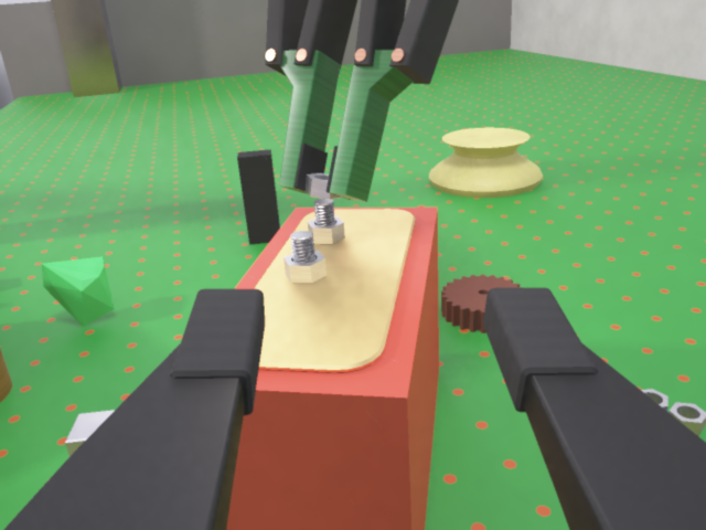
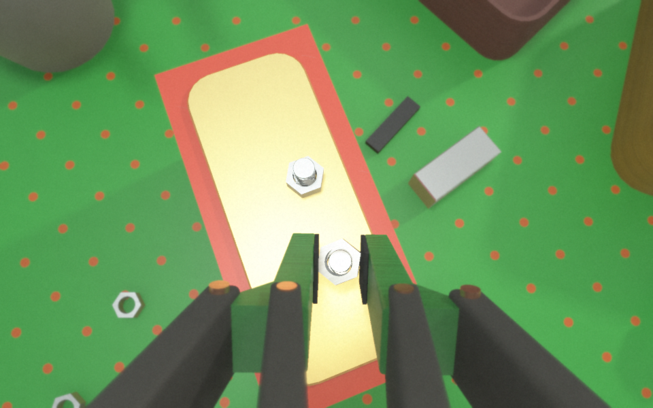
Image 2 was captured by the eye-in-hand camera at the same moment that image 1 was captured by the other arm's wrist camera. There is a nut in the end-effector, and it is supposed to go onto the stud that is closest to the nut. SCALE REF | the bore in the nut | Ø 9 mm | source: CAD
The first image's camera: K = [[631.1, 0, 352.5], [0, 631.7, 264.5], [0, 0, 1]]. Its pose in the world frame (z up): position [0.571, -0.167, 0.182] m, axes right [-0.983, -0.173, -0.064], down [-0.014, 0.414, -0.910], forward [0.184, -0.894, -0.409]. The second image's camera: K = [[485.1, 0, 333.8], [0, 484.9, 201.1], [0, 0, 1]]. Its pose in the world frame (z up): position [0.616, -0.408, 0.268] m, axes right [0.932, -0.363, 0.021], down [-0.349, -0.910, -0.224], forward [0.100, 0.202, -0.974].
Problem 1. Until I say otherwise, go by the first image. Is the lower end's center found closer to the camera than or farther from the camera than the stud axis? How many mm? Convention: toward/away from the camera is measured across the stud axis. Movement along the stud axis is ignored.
Farther, 0.1 mm
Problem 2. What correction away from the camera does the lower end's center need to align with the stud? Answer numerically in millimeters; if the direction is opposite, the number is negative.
-0.1
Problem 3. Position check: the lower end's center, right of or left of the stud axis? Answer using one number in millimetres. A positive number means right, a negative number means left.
0.1
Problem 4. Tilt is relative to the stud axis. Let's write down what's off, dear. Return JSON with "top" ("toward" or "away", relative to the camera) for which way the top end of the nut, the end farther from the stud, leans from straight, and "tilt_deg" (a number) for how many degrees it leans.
{"top": "away", "tilt_deg": 4}
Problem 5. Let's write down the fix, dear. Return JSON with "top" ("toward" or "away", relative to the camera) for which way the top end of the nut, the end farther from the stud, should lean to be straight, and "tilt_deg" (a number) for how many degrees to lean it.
{"top": "toward", "tilt_deg": 4}
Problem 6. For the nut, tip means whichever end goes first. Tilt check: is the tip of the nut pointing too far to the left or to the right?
left
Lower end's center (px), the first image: (323, 194)
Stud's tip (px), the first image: (323, 201)
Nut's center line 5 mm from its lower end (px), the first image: (324, 182)
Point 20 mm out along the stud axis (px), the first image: (319, 150)
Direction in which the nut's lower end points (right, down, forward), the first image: [-0.12, 0.94, 0.33]
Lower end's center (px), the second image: (340, 260)
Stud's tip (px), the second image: (340, 260)
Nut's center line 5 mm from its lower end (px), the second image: (339, 261)
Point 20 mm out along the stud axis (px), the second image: (342, 253)
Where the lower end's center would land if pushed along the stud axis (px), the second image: (340, 261)
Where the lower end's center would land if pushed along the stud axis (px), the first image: (323, 201)
